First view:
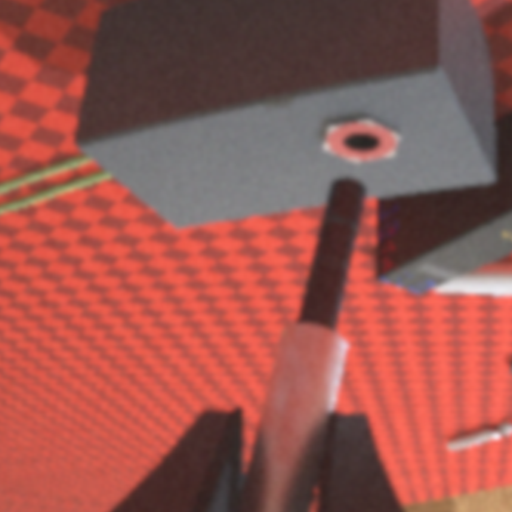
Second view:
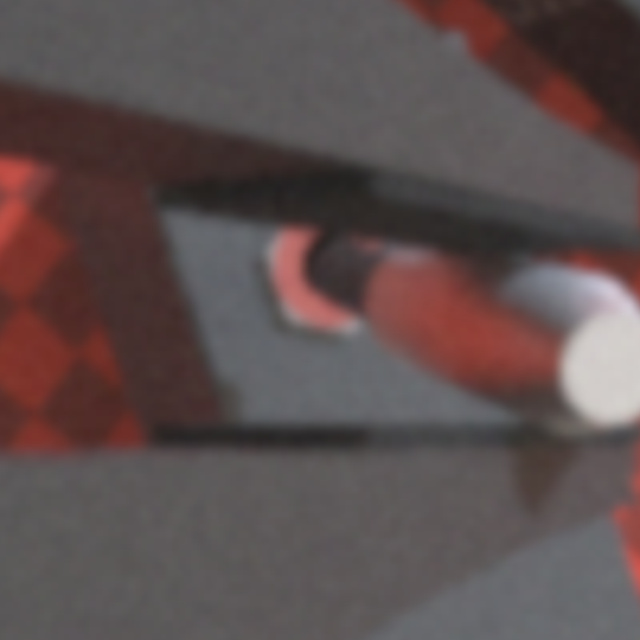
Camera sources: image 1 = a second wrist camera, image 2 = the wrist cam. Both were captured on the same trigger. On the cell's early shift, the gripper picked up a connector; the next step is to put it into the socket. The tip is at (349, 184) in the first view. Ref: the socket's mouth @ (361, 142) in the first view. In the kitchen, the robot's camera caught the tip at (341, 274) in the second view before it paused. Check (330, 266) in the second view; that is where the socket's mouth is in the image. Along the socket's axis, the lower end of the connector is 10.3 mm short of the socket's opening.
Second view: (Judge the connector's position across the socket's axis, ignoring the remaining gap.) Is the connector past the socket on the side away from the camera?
No
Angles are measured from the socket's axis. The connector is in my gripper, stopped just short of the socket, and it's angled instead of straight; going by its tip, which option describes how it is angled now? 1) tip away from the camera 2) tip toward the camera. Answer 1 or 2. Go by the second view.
1
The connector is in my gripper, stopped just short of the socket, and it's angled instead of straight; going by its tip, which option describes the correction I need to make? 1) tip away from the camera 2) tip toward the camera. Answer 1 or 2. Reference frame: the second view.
2
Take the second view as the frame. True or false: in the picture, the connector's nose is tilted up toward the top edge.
True
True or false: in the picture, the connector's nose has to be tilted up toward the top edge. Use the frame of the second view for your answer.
False
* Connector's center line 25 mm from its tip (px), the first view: (319, 312)
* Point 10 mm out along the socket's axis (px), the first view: (359, 192)
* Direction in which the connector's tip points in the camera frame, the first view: [0.17, -0.91, 0.39]
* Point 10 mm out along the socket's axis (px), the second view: (369, 258)
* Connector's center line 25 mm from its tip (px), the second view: (411, 298)
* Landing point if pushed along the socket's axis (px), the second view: (302, 281)
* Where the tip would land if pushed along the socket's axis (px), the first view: (352, 132)
